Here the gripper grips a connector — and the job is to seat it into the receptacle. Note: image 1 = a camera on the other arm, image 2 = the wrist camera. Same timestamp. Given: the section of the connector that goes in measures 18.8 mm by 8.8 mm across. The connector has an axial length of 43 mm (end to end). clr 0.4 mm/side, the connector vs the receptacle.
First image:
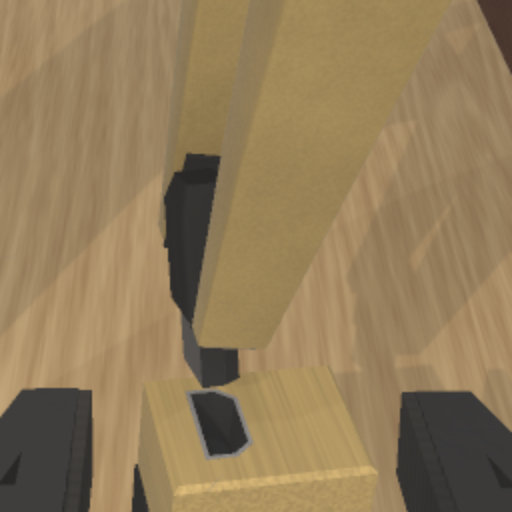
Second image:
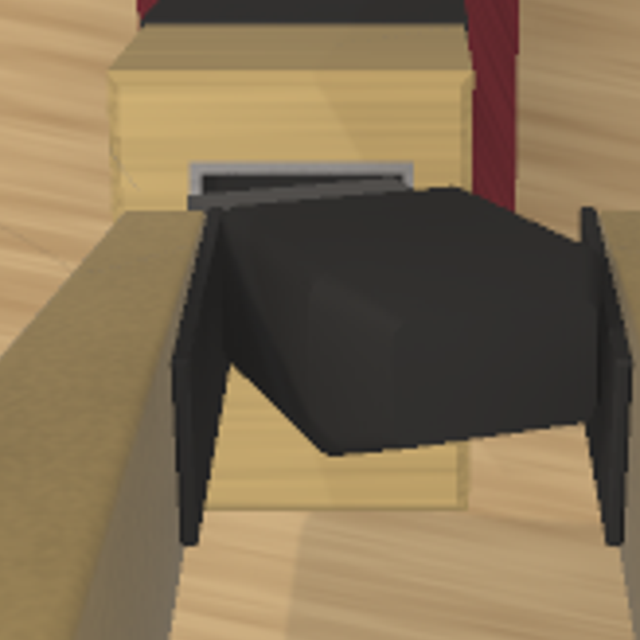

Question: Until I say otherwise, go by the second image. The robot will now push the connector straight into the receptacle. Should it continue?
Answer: Not yet. Tilt the connector's rear end 20° left and 8° away from the camera, pivoting on its tip. Shift the connector 0.7 mm right and 3.0 mm away from the camera. Then guide it straight in.
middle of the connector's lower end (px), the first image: (212, 370)
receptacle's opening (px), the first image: (220, 422)
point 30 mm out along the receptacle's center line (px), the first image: (231, 317)
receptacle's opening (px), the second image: (302, 220)
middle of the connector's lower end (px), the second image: (291, 235)
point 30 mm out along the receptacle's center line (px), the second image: (281, 322)
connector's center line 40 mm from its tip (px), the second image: (475, 359)
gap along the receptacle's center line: 15.4 mm
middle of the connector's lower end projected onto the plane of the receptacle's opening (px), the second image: (301, 189)
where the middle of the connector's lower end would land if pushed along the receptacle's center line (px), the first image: (207, 423)
